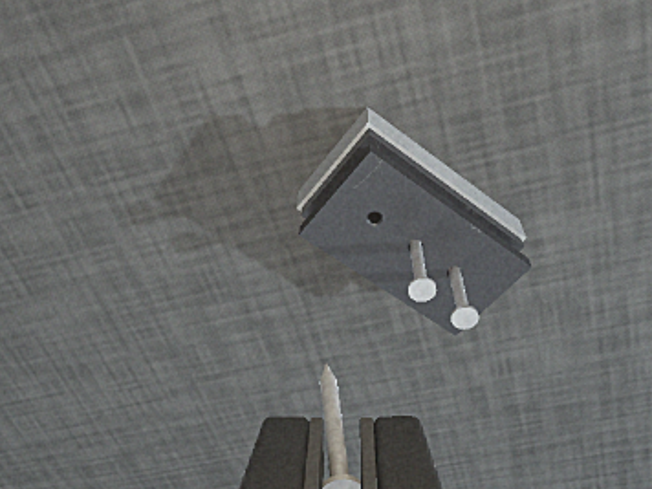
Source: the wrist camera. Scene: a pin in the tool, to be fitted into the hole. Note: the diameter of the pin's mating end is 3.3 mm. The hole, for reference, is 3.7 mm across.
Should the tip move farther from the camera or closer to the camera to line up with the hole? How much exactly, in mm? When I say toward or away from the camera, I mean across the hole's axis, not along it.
farther, 3 mm
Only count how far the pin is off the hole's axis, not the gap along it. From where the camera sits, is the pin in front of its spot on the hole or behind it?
in front
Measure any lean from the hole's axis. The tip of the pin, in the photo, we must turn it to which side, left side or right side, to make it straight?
right
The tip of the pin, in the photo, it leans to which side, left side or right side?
left
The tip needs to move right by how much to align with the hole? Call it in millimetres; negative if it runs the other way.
12
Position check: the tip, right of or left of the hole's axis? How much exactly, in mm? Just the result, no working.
left, 12 mm
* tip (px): (326, 364)
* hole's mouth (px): (374, 218)
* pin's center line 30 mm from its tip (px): (340, 483)
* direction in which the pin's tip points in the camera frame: [-0.08, -0.56, 0.82]
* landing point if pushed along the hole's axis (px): (331, 209)
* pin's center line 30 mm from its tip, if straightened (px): (321, 484)
